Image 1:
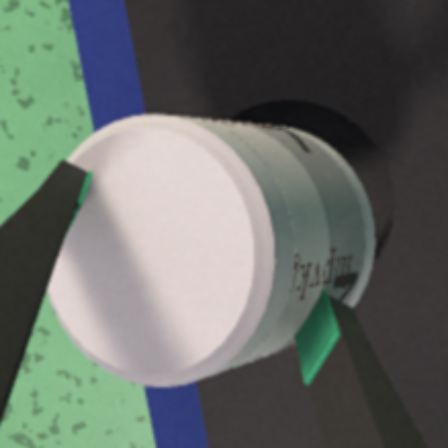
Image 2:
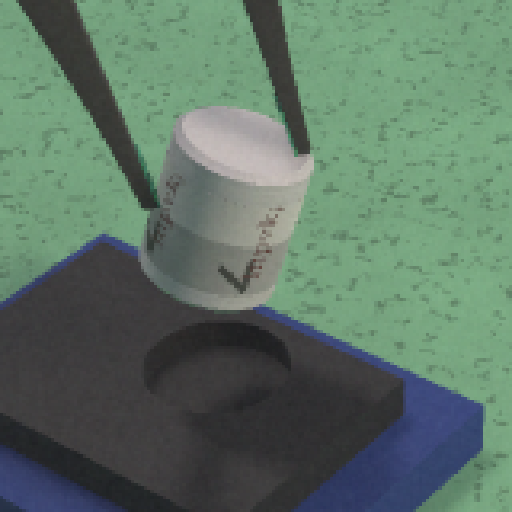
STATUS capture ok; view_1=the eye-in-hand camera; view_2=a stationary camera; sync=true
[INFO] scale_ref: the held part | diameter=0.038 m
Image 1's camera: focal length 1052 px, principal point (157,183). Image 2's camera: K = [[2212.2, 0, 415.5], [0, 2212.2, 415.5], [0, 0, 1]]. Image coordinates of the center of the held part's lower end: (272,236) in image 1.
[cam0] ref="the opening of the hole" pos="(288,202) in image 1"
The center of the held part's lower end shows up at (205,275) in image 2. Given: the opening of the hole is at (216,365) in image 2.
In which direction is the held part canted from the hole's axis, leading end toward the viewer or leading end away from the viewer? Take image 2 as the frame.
toward
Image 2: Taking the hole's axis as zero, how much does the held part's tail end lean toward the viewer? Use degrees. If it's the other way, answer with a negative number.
-3
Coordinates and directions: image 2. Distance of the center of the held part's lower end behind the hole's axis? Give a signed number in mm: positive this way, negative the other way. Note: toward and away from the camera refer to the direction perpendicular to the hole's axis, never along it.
-1.1
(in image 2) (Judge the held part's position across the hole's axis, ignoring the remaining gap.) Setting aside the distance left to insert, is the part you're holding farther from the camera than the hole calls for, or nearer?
Nearer
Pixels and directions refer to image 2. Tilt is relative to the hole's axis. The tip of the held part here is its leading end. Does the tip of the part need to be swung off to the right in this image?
Yes.
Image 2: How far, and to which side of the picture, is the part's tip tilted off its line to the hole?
19° to the left
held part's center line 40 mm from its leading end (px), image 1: (154,250)
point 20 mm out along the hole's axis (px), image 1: (274,223)
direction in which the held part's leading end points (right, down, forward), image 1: [0.51, -0.01, 0.86]
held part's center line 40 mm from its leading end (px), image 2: (242,150)
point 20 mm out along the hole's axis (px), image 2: (211,309)
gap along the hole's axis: 32.3 mm
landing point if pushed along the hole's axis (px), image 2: (213,368)
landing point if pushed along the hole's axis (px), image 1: (295,201)
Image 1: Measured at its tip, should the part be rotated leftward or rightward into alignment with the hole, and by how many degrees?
Leftward, 17°
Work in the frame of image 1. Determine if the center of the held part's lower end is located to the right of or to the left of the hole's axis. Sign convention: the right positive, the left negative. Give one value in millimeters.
1.3
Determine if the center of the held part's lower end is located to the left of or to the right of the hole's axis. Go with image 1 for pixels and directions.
right
